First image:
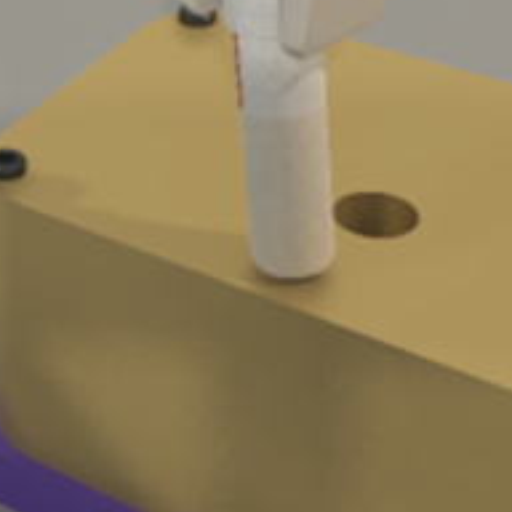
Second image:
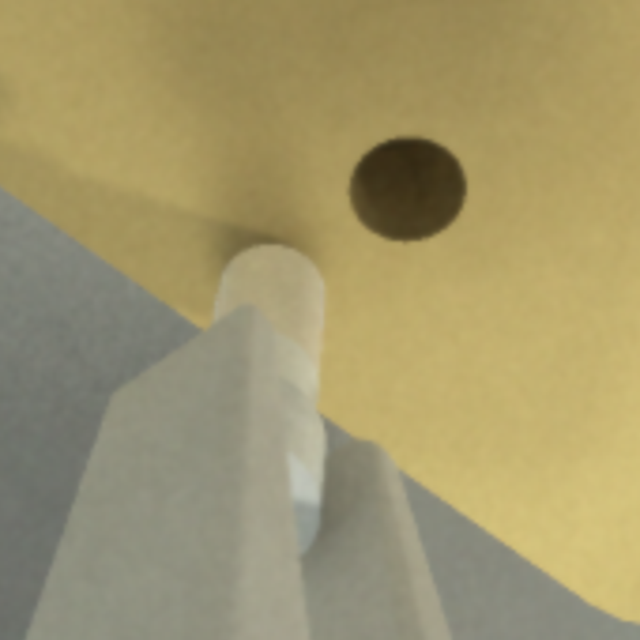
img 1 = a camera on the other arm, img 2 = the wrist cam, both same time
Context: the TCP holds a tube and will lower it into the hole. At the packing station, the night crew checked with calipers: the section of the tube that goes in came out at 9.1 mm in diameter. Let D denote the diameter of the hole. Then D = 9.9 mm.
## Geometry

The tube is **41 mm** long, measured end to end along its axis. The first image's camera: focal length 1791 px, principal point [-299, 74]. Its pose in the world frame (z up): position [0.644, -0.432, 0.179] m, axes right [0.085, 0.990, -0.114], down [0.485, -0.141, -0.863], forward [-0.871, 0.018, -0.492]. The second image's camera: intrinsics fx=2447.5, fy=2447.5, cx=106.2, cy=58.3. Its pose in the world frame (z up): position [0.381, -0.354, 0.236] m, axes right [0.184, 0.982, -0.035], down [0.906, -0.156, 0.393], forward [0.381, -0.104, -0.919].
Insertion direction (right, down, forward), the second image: [0.03, -0.39, 0.92]

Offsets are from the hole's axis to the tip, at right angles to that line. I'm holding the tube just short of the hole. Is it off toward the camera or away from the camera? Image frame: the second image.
It's off away from the camera.
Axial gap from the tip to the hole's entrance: 0.8 mm
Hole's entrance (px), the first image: [375, 214]
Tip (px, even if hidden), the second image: [272, 290]

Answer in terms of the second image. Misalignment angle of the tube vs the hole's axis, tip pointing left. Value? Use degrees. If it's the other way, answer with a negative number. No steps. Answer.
-4

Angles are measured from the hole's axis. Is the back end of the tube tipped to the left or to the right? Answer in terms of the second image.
left
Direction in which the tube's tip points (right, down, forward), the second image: [0.12, -0.27, 0.95]
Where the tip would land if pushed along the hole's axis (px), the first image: [292, 265]
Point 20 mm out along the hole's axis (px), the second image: [428, 305]
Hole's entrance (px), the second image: [407, 189]

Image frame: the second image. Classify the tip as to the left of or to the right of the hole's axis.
Left

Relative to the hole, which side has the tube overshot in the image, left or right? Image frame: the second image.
Left
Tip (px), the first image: [292, 259]
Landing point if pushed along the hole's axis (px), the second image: [272, 286]

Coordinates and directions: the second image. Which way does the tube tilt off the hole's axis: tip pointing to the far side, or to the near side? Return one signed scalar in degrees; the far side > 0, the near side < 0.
+8

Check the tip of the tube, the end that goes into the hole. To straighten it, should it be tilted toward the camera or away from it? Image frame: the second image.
Toward the camera

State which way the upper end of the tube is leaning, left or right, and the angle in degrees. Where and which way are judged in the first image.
Left, 6 degrees
